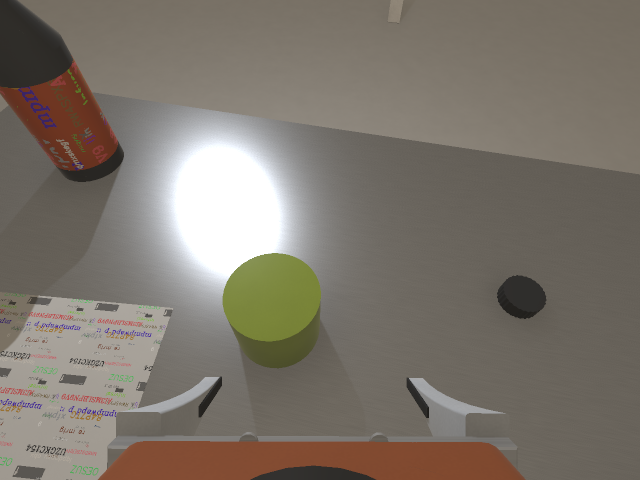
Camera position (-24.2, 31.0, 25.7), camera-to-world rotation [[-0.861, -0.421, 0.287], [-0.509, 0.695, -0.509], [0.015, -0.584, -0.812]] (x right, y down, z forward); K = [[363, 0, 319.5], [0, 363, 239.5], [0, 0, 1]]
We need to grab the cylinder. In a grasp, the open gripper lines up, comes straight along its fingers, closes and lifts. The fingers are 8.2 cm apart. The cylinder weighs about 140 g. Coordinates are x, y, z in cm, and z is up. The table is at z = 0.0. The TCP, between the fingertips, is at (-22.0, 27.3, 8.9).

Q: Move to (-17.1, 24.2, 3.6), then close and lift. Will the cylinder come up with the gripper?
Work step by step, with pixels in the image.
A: Open fingertips: (209, 318) and (336, 319)
Their height above the table: 3.6 cm
Way in: clear.
The fingers overlap it by 2.1 cm from their tips.
Width at the pads: 5.8 cm
Once gripped, the pads press on it about 20° from head-on.
Weight: about 140 g
Center of mass: (275, 311)
The pads can hold that.
Answer: Yes
